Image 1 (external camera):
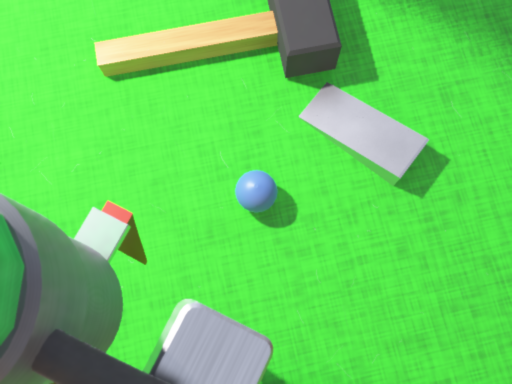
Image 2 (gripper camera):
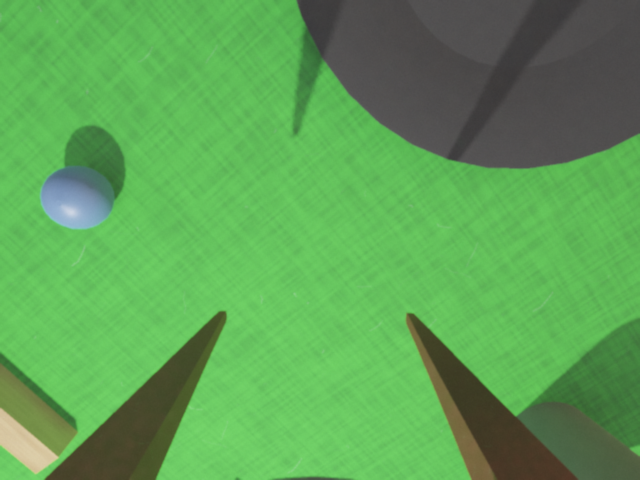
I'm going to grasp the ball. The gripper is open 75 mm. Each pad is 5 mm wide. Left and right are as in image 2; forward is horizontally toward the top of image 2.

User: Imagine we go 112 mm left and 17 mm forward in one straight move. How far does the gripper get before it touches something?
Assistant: All the way
